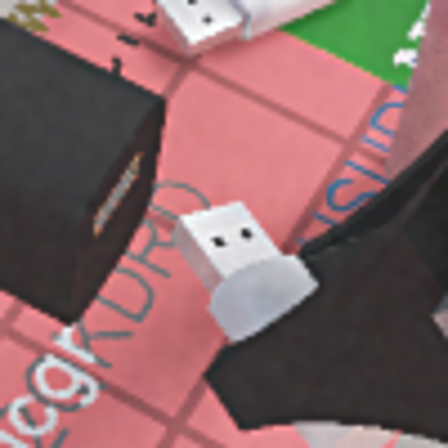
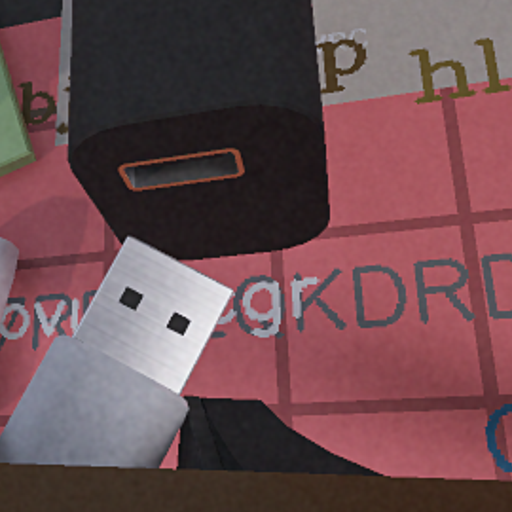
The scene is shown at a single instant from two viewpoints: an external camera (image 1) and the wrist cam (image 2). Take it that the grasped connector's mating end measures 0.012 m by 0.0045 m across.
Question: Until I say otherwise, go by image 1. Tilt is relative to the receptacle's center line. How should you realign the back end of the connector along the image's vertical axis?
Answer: Tilt it up
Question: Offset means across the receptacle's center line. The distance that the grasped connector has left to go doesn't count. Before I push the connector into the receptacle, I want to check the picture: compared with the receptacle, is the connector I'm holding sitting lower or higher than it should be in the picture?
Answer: higher
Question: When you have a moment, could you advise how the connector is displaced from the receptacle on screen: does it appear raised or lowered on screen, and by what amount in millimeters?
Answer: Raised, 3 mm
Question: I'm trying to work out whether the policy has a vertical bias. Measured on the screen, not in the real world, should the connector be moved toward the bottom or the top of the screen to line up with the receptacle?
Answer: Bottom
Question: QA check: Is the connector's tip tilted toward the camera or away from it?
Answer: The tip is tilted 17° away from the camera.
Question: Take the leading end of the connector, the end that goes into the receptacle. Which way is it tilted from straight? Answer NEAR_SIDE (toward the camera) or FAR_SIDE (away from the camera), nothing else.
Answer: FAR_SIDE
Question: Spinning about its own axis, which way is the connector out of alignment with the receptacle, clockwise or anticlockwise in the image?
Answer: It's out clockwise.
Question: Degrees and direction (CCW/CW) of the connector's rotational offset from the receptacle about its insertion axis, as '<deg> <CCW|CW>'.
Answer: 19 CW
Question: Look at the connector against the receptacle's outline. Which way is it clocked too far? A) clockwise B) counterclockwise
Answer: A
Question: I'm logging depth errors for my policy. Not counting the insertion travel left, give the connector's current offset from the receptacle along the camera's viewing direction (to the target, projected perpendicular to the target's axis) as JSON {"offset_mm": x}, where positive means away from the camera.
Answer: {"offset_mm": -3}
